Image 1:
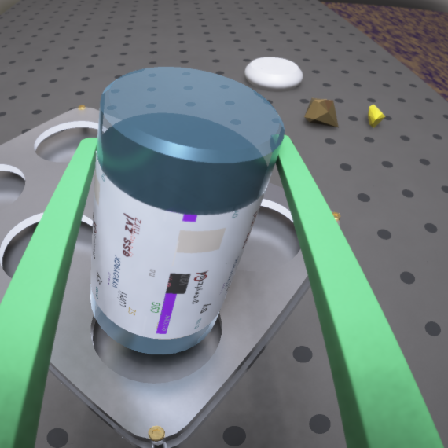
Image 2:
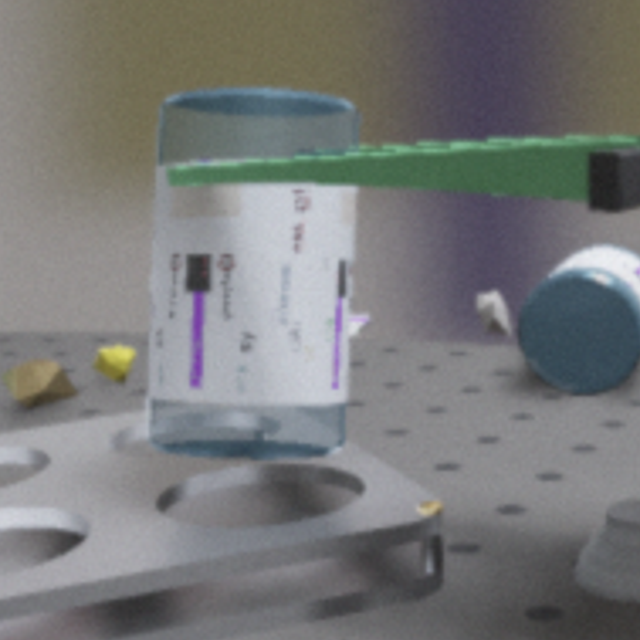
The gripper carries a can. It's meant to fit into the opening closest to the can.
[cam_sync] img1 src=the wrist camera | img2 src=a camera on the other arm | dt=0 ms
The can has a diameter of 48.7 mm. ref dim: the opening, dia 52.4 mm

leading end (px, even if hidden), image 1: (154, 302)
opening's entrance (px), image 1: (155, 325)
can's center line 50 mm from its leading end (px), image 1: (174, 205)
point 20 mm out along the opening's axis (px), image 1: (152, 295)
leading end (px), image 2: (245, 448)
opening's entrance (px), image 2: (260, 493)
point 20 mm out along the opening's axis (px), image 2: (254, 415)
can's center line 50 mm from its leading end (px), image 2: (253, 246)
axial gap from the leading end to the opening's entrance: 11.1 mm
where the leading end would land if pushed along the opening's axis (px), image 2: (249, 491)
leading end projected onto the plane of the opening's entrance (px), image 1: (156, 318)
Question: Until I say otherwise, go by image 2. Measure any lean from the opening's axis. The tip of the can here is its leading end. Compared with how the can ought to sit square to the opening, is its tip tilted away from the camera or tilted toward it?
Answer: Toward it
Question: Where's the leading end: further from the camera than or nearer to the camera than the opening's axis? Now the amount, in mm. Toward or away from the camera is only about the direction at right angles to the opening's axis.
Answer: further, 2.0 mm
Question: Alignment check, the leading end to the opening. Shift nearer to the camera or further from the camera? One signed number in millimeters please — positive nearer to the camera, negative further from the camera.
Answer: 2.0
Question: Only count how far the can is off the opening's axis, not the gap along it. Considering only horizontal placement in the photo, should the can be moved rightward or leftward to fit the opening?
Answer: It should be moved rightward.
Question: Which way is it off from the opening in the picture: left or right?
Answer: Left
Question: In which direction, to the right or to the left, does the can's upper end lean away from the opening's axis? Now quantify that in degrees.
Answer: right, 6°
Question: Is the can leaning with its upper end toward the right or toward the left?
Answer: Its upper end is leaning toward the right.
